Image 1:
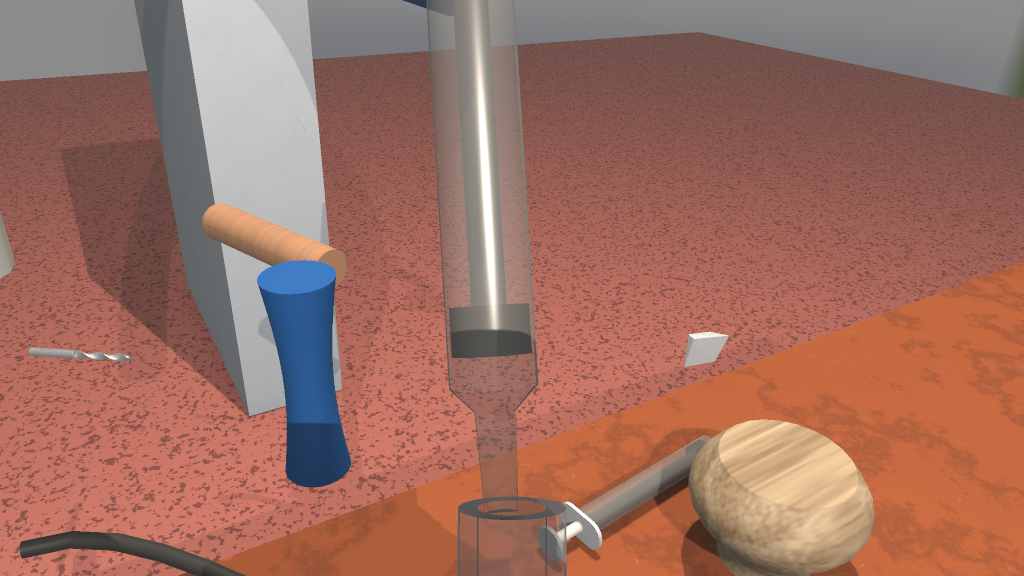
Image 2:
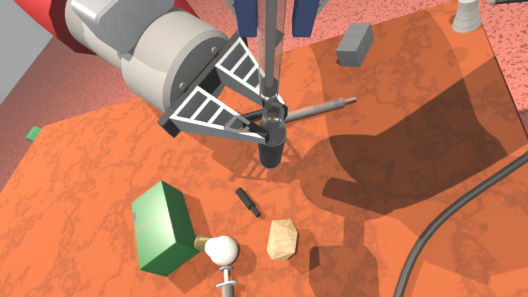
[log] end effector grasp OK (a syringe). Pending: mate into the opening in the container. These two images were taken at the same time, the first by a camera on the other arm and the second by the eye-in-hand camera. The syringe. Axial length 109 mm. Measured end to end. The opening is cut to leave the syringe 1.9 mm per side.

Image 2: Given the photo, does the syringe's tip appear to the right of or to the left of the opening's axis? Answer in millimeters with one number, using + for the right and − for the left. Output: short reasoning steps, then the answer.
Tip at (268, 106), opening at (273, 112)
Gap along the axis ≈ 0.3 mm
Pushed straight in, it lands at (268, 106)
Its miss has a component of 5.2 px to the left
Scale that way ≈ 1.61 px/mm
Offset = 5.2 / 1.61 = 3.2 mm
Answer: -3.2

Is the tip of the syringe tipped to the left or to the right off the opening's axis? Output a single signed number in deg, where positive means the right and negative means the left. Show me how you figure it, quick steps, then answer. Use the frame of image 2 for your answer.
Tip at (268, 106)
50 mm back along its center line: (270, 53)
If it were straight, that would be at (269, 60)
The difference has a component of 0.0 px to the right
At about 2.18 px/mm, that's 0.0 / 2.18 = 0.0 mm
Its rear end leans asin(0.0 / 50) = 0° that way
Answer: 0

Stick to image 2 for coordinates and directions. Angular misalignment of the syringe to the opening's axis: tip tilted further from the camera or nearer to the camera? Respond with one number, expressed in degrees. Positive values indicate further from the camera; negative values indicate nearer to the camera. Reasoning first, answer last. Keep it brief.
If it were straight, the syringe would be seen about 25° from end-on
It's seen about 29° from end-on
Its rear end leans 29 - 25 = 4° further from the camera, so its tip points nearer to the camera
Answer: -4

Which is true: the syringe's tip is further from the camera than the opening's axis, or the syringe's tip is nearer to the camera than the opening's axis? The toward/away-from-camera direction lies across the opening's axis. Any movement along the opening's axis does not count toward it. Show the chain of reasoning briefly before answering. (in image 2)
Image 2: tip at (268, 106), opening at (273, 112)
Image 1: tip at (501, 513), opening at (512, 507)
Let g be the gap along the axis, d the offset away from image 2's camera, and s the offset to the right in image 2
s ≈ -3.3 mm
In image 2 it looks 3.4 mm out along the axis: 0.4 g + 0.92 d + 0.02 s = 3.4
In image 1 it looks -0.7 mm out along the axis: 0.98 g - 0.11 d + 0.17 s = -0.7
Solving: g = 0.3 mm, d = 3.7 mm
Answer: further
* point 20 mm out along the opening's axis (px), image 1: (512, 349)
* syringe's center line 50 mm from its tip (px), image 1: (476, 105)
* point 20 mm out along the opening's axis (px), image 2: (274, 97)
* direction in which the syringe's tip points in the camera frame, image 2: [0.00, 0.35, 0.94]
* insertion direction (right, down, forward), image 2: [0.00, 0.28, 0.96]
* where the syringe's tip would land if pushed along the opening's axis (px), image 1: (501, 515)

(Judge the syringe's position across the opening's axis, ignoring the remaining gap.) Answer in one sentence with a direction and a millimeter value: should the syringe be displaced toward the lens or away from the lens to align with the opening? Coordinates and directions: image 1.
It should be displaced 4.7 mm away from the lens.

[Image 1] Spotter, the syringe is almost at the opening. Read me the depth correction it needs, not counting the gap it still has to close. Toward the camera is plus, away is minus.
-4.7 mm

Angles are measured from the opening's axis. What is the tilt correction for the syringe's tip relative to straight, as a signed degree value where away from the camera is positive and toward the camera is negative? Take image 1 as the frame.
-2°
